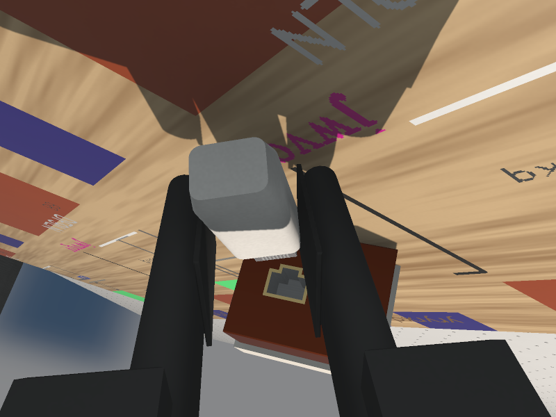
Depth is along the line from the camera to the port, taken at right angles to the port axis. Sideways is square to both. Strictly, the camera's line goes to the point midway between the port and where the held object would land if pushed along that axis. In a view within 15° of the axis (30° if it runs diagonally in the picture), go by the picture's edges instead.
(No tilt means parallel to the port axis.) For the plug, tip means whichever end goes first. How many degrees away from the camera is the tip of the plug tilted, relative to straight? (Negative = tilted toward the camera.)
2°
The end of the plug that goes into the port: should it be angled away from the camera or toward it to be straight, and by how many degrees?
Toward the camera, 2°
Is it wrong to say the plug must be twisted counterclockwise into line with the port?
Yes
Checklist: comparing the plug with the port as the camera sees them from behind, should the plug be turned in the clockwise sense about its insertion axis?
Yes
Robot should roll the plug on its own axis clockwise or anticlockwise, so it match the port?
clockwise
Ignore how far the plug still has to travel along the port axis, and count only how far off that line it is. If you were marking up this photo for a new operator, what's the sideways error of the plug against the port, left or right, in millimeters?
Right, 2.7 mm
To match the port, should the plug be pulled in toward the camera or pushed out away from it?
Pulled in
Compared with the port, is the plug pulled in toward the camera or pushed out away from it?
Pushed out
